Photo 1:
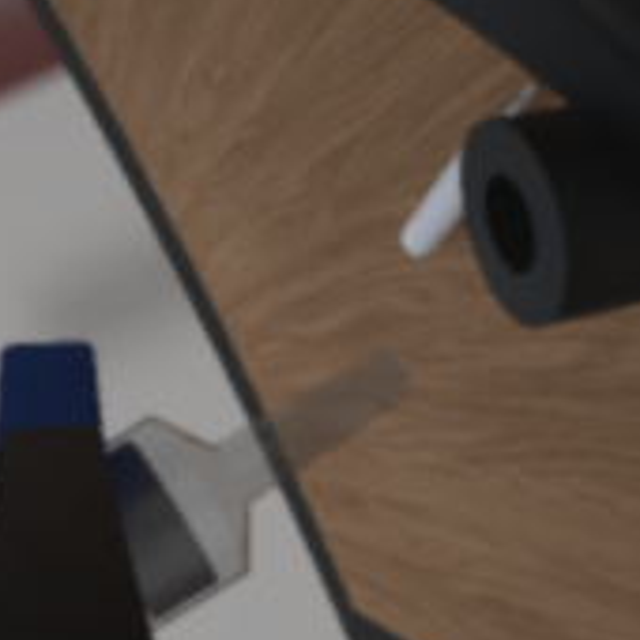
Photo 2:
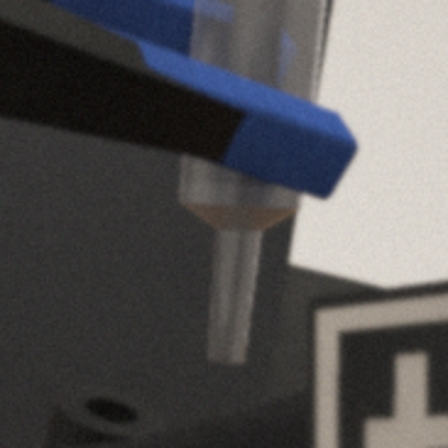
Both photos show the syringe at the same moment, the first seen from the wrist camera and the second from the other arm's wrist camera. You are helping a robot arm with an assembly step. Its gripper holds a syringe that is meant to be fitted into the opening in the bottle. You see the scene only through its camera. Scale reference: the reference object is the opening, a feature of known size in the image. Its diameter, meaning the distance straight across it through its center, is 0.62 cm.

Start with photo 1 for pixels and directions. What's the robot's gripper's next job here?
Swing the syringe's rear end 16.1° up in the image, pivoting on its tip. Shift the syringe 7.9 mm up in the image and 25.9 mm toward the camera. Then guide it straight in.
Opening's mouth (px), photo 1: x=509, y=224
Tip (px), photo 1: x=395, y=372
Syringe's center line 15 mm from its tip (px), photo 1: x=243, y=466
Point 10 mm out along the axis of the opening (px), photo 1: x=353, y=258
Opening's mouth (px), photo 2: x=111, y=410
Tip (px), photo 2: x=225, y=360
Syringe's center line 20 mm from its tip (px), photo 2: x=241, y=197
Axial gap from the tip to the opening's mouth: 0.8 mm
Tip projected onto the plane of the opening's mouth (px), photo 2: x=223, y=365
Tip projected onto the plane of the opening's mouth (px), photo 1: x=404, y=369
